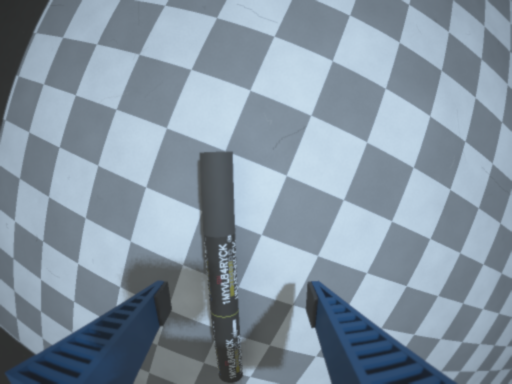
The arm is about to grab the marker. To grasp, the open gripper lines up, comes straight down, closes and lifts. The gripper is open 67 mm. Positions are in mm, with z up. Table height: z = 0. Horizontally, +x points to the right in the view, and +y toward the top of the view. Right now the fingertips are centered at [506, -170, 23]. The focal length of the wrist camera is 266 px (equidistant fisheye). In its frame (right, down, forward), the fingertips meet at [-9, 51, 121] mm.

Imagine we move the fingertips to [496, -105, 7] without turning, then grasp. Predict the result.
It's held firmly, and lifts cleanly.

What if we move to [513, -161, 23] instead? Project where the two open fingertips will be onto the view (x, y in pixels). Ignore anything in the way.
[181, 280] and [321, 279]

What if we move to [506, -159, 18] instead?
[171, 272] and [305, 272]

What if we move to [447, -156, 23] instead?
[72, 260] and [183, 269]
